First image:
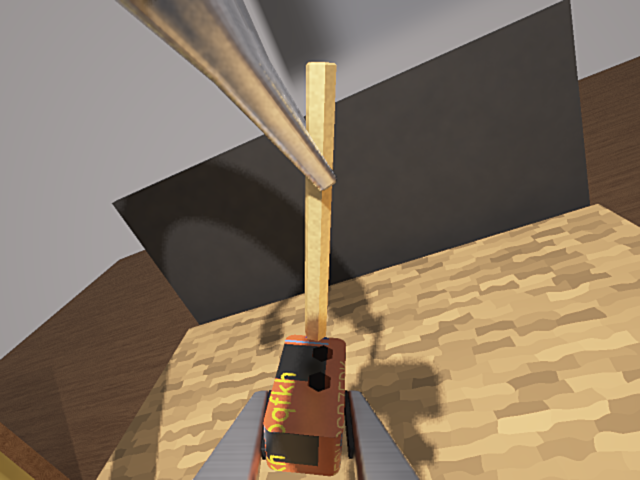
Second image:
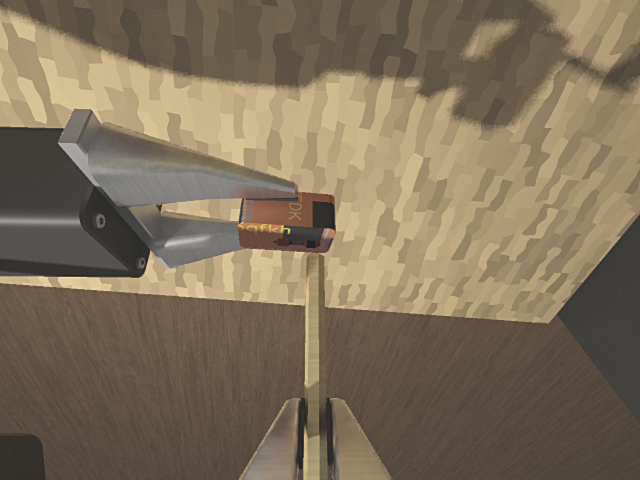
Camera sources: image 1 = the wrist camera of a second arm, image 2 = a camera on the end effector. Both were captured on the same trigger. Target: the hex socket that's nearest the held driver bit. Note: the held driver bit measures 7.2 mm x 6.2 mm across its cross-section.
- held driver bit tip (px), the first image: [315, 334]
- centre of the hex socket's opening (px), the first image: [322, 353]
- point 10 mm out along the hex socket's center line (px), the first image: [323, 329]
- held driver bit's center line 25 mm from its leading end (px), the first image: [316, 268]
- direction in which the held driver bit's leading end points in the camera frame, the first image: [-0.02, 0.90, 0.43]
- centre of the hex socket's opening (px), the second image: [311, 244]
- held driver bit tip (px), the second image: [315, 256]
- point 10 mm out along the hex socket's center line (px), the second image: [311, 266]
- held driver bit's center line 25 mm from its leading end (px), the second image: [315, 318]
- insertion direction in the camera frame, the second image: [-0.01, -0.88, 0.48]
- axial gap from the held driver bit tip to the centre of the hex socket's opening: 6.6 mm
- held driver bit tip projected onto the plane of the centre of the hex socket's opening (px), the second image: [315, 241]
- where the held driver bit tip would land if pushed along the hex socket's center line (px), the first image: [315, 350]

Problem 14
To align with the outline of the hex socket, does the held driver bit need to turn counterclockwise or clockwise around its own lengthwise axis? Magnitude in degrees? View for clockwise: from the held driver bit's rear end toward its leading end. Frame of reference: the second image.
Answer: 19 deg clockwise

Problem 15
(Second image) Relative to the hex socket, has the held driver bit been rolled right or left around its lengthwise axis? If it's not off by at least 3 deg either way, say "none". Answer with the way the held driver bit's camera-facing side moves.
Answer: left

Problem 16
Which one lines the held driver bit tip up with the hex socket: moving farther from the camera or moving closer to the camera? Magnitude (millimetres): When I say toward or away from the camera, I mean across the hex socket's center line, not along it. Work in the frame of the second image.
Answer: 2.5 mm farther

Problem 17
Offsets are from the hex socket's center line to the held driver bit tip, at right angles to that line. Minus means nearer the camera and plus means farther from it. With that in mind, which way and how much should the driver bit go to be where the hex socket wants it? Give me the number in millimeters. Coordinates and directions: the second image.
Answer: +2.5 mm
